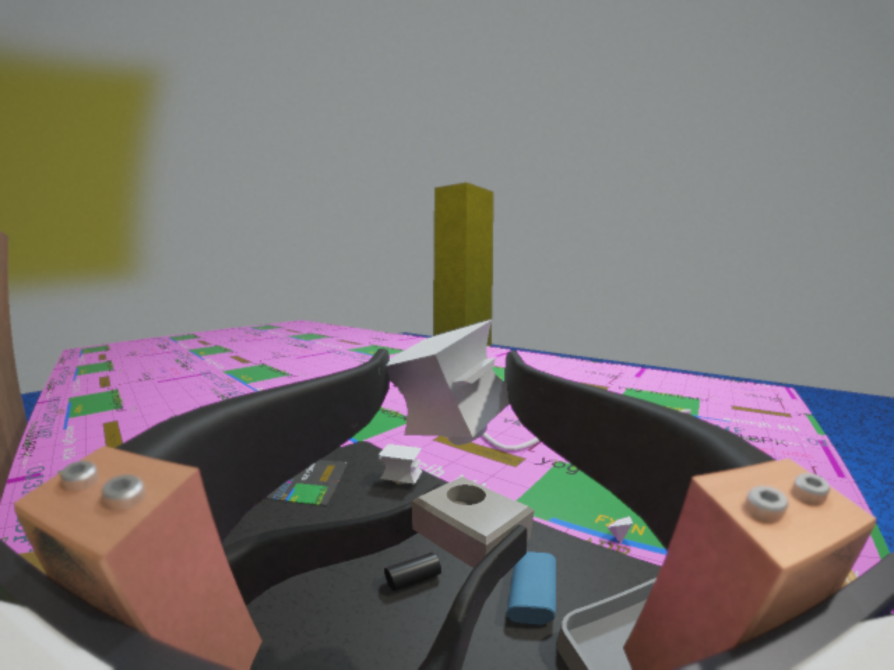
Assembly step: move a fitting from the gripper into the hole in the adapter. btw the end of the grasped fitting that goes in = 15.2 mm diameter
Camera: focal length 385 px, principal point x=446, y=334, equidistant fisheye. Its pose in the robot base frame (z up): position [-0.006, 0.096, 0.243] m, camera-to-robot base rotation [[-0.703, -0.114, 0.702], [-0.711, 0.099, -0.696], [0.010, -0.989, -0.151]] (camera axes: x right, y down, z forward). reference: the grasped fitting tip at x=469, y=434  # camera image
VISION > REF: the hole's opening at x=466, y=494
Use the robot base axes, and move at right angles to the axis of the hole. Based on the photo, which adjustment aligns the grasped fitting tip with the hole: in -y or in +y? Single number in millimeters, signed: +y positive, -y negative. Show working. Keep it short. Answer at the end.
Move right ≈ -0.3 mm, along [-0.75, -0.66, -0.01]
Move away from the camera ≈ 6.1 mm, along [0.66, -0.75, 0.00]
y: -0.3 × -0.66 + 6.1 × -0.75 = -4.4 mm
Answer: -4.4
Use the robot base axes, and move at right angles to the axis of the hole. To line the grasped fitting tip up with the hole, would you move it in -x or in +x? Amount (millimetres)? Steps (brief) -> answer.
Move right ≈ -0.3 mm, along [-0.75, -0.66, -0.01]
Move away from the camera ≈ 6.1 mm, along [0.66, -0.75, 0.00]
x: -0.3 × -0.75 + 6.1 × 0.66 = 4.3 mm
Answer: 4.3 mm +x
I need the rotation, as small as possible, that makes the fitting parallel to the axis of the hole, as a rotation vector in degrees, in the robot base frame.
[17, -18, 0]
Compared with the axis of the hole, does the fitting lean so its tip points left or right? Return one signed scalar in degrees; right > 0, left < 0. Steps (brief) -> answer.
Tip at x=469, y=434
30 mm back along its center line: x=434, y=357
If it were straight, that would be at x=472, y=350
The difference has a component of 37.7 px left
At about 3.01 px/mm, that's 37.7 / 3.01 = 12.5 mm
Its back end leans asin(12.5 / 30) = 25° that way, so its tip points right
Answer: 25
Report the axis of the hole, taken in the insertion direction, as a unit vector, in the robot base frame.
[0.01, 0.00, -1.00]
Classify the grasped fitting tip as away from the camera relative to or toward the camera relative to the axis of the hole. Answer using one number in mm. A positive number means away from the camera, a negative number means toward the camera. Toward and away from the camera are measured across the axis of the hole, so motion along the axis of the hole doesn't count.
-6.1
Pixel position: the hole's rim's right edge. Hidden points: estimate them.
x=485, y=495
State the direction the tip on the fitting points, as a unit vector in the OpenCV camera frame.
[0.40, 0.91, 0.12]
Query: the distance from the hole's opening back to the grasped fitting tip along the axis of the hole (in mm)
29.0
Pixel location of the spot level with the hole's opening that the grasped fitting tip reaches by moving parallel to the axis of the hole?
x=466, y=502
